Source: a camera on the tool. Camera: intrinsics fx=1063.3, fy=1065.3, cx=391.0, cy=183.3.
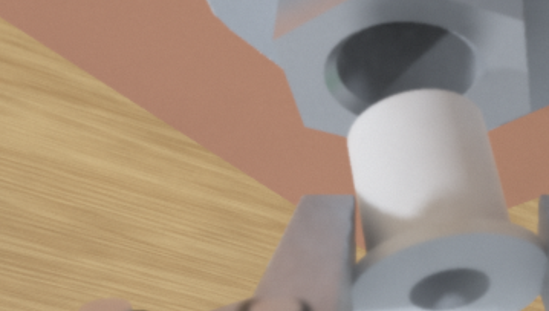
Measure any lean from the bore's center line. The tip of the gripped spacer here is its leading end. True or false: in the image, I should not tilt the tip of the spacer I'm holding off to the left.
True
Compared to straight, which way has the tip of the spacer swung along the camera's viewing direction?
Away from the camera
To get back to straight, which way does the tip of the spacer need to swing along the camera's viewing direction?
Toward the camera
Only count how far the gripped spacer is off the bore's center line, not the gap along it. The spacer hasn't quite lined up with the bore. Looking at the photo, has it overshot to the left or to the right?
It has overshot to the right.
